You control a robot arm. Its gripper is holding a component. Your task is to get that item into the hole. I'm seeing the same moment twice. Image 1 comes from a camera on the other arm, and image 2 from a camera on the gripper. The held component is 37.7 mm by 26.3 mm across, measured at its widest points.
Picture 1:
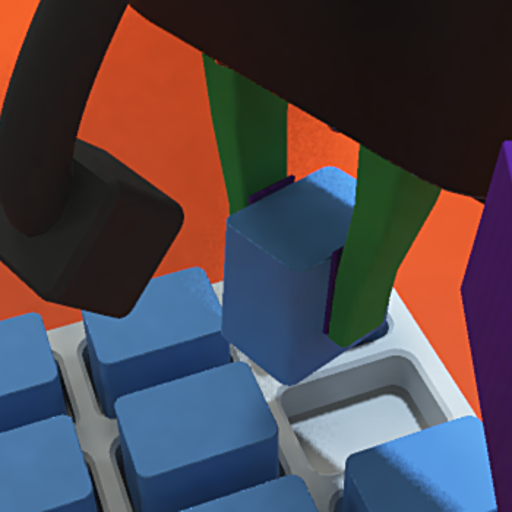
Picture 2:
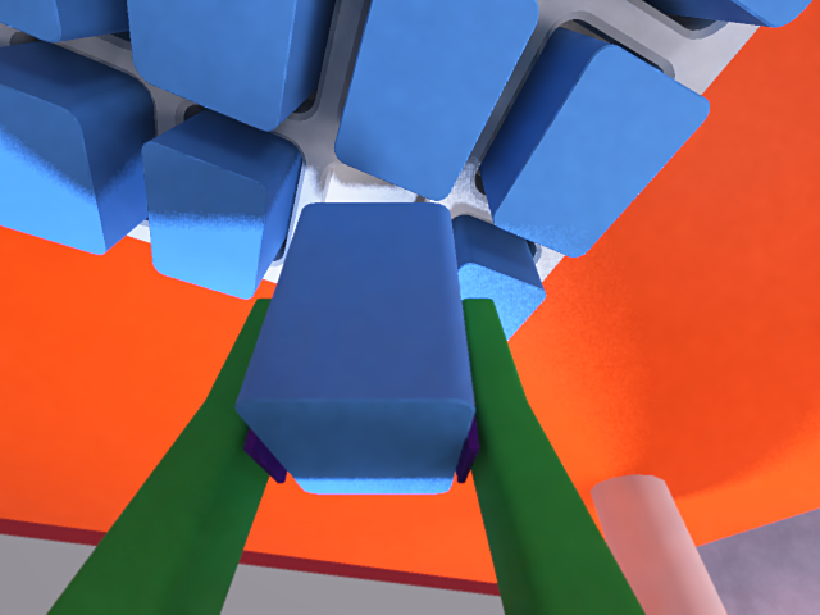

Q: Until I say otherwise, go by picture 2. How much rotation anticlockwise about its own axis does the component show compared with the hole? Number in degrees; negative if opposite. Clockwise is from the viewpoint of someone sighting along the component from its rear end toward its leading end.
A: +22

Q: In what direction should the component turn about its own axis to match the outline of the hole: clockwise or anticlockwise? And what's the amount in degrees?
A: Clockwise, 22°

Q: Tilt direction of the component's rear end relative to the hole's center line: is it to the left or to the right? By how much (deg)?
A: Right, 4°

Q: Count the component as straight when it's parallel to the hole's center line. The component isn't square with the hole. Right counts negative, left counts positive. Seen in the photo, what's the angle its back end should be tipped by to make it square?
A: 4°

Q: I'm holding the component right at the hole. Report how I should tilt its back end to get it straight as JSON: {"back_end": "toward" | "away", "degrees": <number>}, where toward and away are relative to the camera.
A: {"back_end": "toward", "degrees": 6}

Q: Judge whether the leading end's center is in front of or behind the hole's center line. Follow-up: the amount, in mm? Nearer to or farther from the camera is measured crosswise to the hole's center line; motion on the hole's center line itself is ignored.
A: In front, 16.3 mm

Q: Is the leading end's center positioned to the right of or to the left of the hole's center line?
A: Right

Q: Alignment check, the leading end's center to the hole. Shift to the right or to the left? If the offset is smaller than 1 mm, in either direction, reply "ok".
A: Left
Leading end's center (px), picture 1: (304, 327)
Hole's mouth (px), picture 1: (363, 408)
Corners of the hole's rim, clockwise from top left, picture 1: (274, 389), (406, 348), (456, 429), (316, 476)
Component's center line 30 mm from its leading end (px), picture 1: (313, 235)
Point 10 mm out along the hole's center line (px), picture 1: (365, 386)
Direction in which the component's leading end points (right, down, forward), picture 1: [-0.04, 0.82, 0.57]
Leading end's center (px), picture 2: (381, 280)
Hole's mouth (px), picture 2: (362, 241)
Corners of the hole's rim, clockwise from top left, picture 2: (330, 159), (434, 202), (385, 302), (301, 274)
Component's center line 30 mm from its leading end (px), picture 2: (371, 418)
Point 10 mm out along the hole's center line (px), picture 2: (357, 259)
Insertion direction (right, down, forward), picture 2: [0.04, -0.67, 0.74]
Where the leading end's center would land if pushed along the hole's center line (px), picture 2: (394, 200)
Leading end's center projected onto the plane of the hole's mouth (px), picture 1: (301, 414)

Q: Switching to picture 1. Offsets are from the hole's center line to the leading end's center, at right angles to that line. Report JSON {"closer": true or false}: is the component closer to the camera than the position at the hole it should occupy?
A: {"closer": true}
